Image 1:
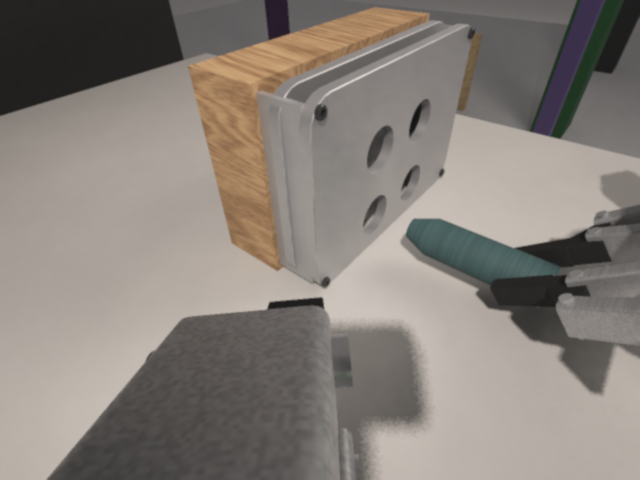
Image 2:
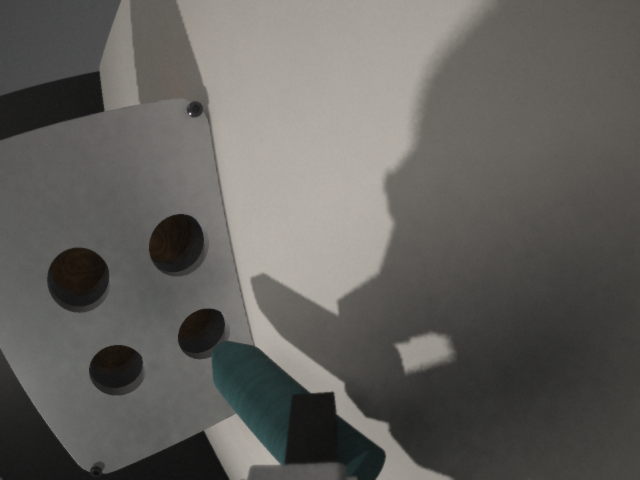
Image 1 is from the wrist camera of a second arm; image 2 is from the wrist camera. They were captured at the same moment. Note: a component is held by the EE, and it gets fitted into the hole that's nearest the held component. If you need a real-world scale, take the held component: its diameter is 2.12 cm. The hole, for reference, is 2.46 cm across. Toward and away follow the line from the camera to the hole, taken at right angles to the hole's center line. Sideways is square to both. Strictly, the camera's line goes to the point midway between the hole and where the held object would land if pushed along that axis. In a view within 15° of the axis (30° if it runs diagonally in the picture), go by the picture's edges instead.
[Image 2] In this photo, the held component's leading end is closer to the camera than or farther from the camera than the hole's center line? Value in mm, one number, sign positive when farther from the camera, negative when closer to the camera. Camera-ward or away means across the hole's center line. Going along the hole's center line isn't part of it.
-2
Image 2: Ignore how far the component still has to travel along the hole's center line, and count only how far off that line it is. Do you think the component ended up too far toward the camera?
Yes
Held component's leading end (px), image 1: [411, 227]
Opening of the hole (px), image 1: [375, 215]
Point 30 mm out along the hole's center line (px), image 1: [422, 235]
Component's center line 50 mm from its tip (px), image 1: [502, 267]
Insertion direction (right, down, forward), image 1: [-0.77, -0.40, 0.49]
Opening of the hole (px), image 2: [204, 334]
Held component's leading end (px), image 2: [225, 354]
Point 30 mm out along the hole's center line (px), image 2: [235, 369]
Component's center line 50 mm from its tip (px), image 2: [303, 434]
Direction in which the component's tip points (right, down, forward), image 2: [-0.62, -0.22, 0.75]
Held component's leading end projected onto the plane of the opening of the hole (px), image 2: [203, 329]
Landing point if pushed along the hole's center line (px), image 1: [377, 213]
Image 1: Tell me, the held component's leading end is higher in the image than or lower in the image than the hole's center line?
Higher
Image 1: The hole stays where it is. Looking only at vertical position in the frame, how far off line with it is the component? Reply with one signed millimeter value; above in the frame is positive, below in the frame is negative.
+1 mm
